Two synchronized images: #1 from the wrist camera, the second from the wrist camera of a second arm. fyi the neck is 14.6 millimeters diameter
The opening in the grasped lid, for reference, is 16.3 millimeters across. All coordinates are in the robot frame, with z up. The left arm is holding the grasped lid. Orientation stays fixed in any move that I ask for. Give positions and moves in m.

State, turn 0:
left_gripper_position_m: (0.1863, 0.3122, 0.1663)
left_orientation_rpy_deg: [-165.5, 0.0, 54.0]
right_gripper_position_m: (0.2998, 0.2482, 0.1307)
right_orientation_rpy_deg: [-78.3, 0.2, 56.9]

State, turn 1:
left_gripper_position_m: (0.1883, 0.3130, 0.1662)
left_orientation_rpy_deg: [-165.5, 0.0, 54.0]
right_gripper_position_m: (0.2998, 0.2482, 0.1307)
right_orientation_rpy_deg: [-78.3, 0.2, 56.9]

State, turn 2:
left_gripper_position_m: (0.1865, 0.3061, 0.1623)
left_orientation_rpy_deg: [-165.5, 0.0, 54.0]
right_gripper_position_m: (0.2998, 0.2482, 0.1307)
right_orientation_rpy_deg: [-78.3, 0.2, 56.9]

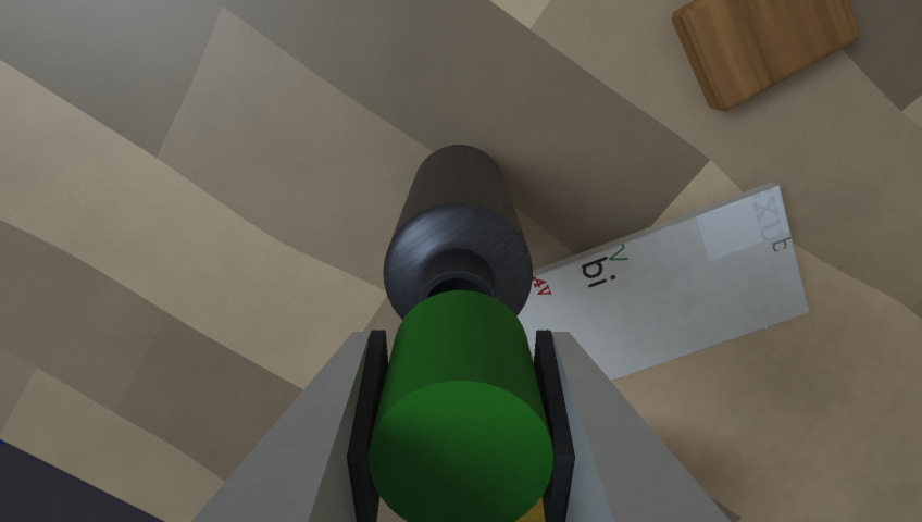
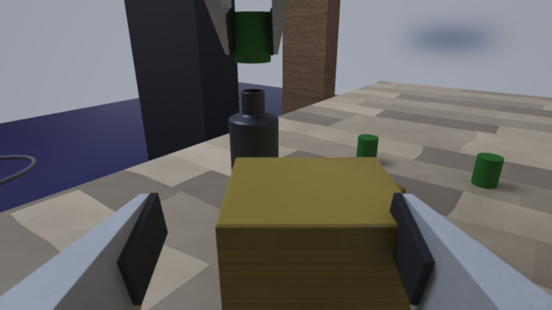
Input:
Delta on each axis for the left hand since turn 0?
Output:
(0.0002, -0.0061, -0.0040)
